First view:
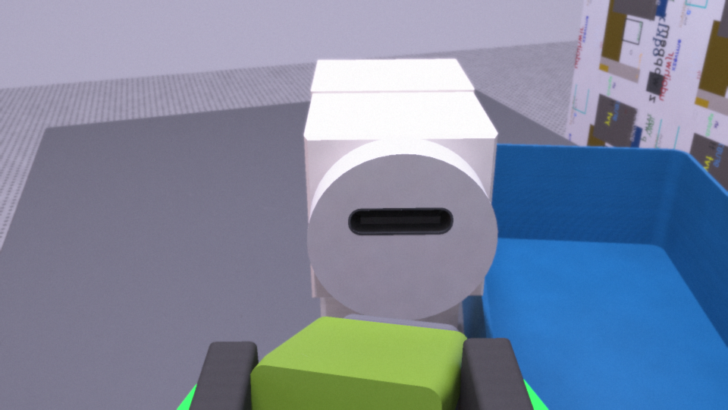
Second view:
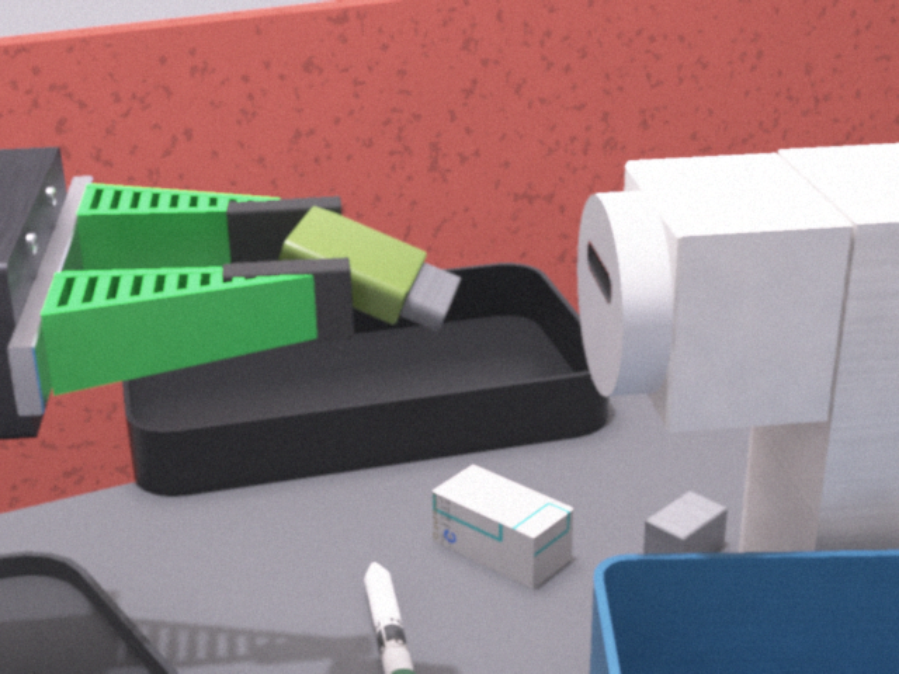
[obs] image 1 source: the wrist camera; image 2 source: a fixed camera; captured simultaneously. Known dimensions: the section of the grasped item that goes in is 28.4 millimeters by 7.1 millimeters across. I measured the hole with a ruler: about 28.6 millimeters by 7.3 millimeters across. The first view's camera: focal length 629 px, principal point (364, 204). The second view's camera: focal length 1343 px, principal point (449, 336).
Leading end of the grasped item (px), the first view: (399, 333)
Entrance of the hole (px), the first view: (400, 221)
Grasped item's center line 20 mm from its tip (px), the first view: (379, 359)
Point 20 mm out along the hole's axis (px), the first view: (405, 257)
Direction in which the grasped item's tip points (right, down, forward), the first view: [0.26, -0.06, 0.96]
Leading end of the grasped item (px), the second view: (449, 304)
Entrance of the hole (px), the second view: (599, 271)
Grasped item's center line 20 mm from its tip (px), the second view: (382, 275)
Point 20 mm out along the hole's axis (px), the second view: (526, 275)
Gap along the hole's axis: 40.4 mm
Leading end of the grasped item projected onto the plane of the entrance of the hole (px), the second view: (595, 295)
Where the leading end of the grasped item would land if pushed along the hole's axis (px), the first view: (390, 246)
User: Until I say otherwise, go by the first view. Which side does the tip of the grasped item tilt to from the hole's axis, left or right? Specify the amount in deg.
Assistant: Right, 13°
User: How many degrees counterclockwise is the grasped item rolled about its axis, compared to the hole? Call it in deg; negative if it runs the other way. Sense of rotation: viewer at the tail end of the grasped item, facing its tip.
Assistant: 0
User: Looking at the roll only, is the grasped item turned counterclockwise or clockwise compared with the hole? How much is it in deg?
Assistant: 0°
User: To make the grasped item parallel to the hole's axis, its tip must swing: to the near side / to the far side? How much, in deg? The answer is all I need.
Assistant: Near side, 24°
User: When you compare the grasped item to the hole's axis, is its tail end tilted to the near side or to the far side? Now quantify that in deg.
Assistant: Near side, 24°
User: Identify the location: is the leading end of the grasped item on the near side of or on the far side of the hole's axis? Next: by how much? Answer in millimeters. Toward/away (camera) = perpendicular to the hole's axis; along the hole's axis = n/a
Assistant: Far side, 7.8 mm
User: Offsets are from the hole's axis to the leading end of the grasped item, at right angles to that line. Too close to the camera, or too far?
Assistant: Too far.
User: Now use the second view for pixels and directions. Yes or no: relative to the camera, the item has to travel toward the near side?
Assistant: Yes
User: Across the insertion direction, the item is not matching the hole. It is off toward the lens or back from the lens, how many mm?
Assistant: Back from the lens, 5.9 mm.
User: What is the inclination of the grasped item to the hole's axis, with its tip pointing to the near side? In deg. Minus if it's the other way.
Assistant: 6
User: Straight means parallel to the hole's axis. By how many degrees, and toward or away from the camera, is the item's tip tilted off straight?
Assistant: 6 degrees, toward the camera.
